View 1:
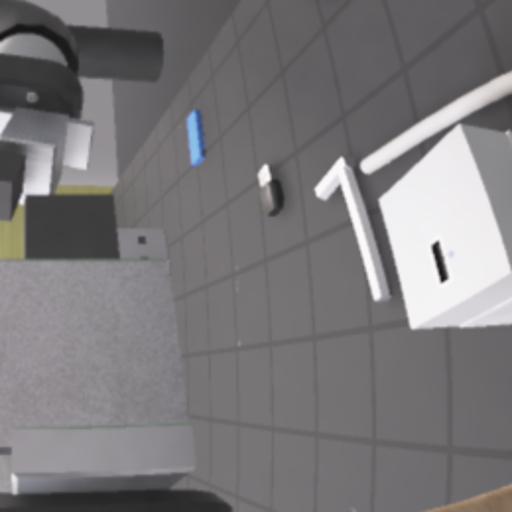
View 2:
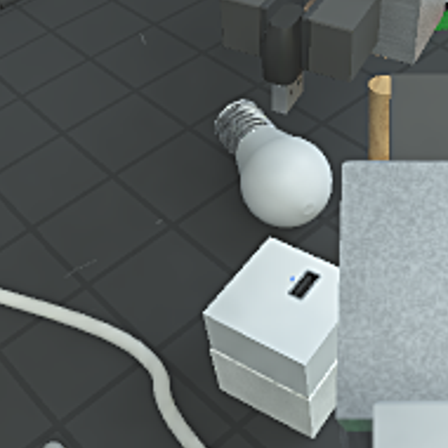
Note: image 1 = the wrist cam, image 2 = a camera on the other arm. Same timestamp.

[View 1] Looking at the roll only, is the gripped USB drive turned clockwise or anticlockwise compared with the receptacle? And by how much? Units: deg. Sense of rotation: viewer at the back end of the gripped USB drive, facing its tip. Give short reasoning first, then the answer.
Across its tip, its midline runs from (162, 233) to (169, 279)
Matched to the receptacle, that would run from (163, 231) to (168, 281)
So it's rolled about 8° anticlockwise
Final answer: 8 degrees anticlockwise
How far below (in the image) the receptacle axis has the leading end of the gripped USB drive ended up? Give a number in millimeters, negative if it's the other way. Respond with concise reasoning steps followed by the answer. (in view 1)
Tip at (166, 255), receptacle at (440, 261)
Gap along the axis ≈ 83.2 mm
Pushed straight in, it lands at (441, 259)
Its miss has a component of 2.5 px toward the top of the picture
Scale that way ≈ 3.64 px/mm
Offset = 2.5 / 3.64 = 0.7 mm
Final answer: -0.7
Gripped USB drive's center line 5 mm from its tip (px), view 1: (144, 255)
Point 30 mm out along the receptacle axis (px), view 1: (358, 261)
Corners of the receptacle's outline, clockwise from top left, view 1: (429, 245), (439, 237), (450, 279), (440, 285)
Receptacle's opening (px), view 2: (304, 284)
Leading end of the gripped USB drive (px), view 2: (288, 100)
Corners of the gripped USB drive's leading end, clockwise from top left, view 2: (290, 86), (303, 90), (286, 115), (271, 110)
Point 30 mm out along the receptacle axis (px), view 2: (300, 227)
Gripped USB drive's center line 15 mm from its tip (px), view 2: (287, 59)
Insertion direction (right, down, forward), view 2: [-0.02, 0.74, 0.68]
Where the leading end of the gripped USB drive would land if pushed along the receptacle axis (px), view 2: (302, 284)
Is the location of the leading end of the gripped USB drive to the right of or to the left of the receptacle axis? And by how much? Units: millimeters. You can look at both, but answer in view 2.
0.9 mm left
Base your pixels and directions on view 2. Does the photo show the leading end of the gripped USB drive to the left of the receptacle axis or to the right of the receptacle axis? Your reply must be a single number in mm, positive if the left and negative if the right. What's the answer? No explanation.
0.9
